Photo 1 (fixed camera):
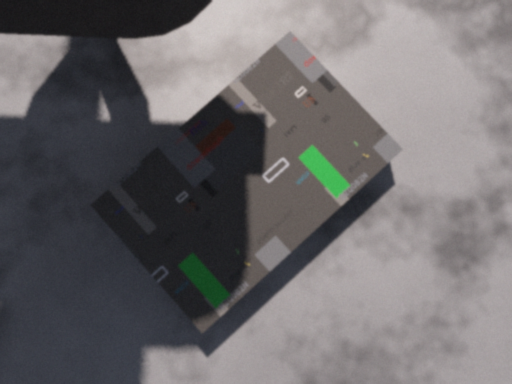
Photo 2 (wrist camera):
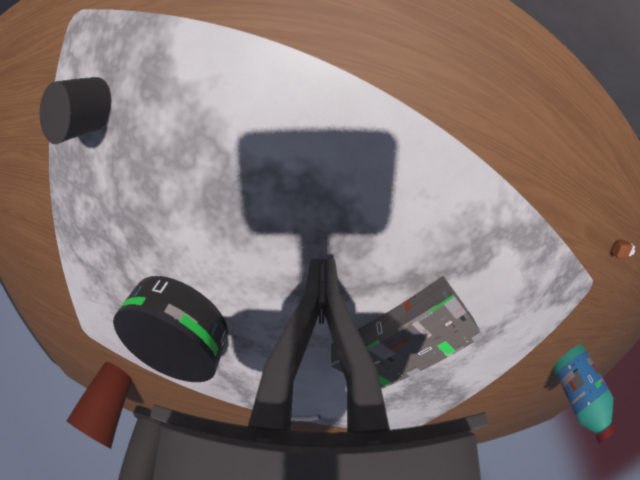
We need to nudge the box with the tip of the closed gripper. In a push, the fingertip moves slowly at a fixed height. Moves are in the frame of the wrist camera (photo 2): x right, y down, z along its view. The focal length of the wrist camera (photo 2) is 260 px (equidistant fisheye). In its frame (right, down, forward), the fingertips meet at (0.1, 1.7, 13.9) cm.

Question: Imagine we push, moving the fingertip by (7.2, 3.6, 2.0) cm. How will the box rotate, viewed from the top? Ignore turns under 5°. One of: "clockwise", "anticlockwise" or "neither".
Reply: clockwise
